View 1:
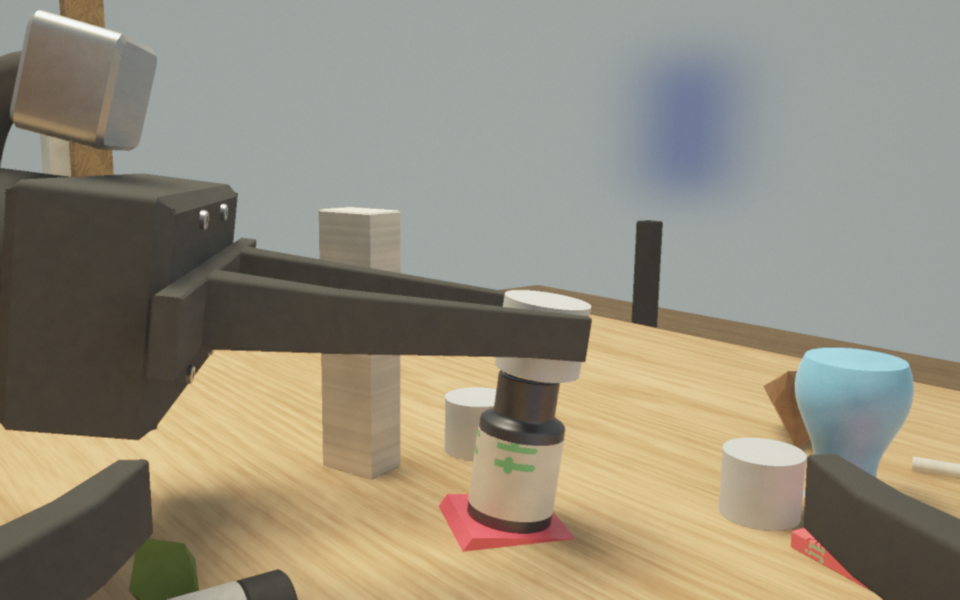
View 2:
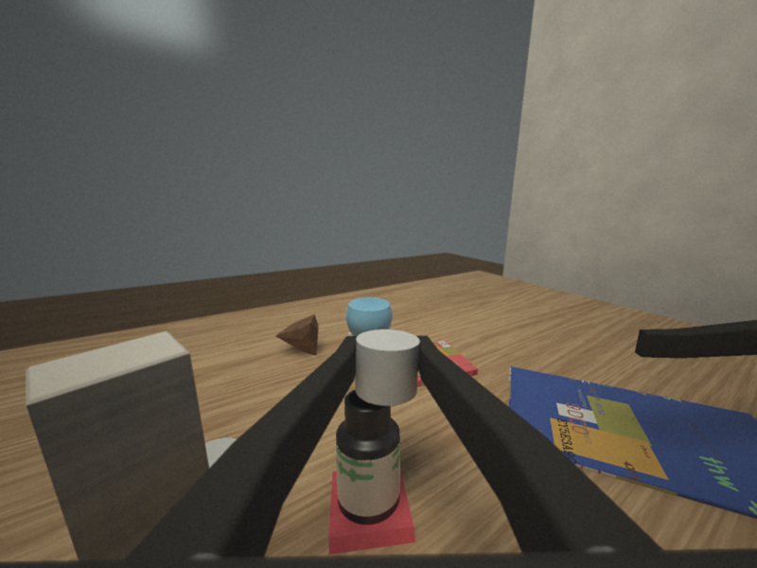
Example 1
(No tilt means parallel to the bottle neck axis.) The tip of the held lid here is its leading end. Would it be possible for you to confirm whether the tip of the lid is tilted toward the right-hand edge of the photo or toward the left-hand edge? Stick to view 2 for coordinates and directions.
It is tilted toward the left-hand edge.
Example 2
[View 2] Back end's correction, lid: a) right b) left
b
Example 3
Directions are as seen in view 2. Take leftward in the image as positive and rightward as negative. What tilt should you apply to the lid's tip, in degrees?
-2°
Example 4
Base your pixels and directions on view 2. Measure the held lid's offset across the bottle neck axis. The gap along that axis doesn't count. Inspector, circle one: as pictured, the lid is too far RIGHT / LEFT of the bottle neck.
Right
